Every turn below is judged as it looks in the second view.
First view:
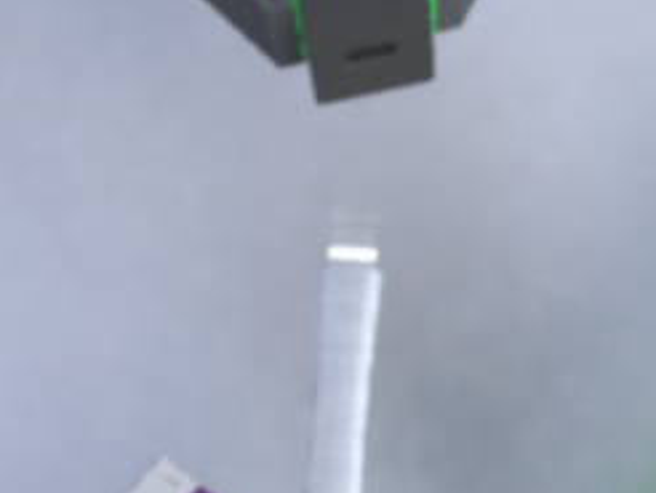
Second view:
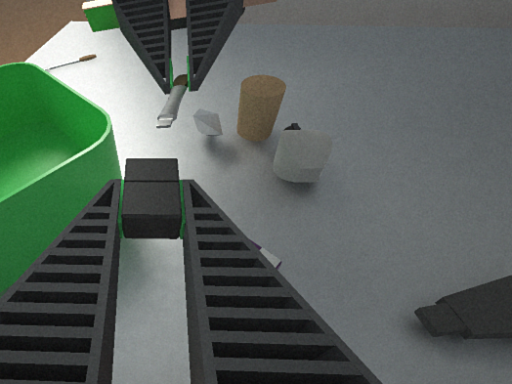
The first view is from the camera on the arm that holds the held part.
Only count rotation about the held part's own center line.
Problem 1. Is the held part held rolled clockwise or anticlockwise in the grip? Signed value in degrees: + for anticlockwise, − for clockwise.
0
